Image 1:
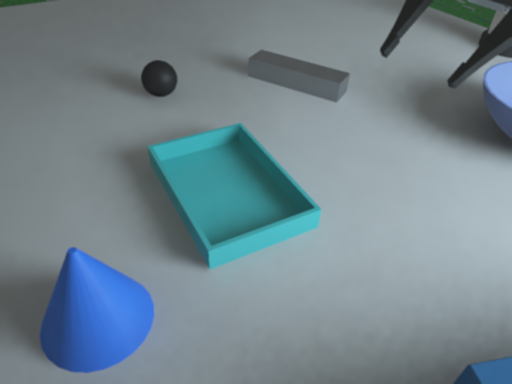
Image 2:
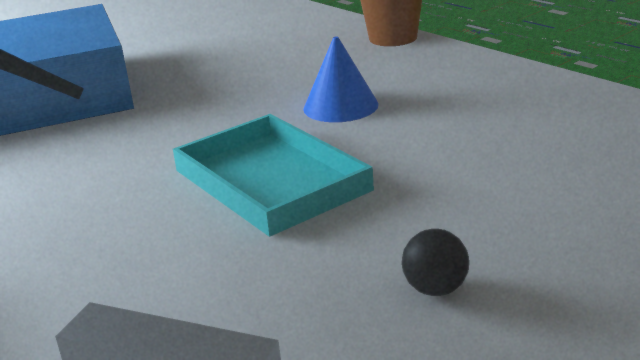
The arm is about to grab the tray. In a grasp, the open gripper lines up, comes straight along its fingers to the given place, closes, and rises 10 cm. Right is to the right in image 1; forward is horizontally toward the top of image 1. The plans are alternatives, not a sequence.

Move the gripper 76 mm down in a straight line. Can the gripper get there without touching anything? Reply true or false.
true

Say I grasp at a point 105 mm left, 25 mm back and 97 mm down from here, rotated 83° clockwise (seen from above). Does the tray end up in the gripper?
No

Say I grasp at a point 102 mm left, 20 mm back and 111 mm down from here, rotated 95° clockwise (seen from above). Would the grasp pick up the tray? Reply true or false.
true
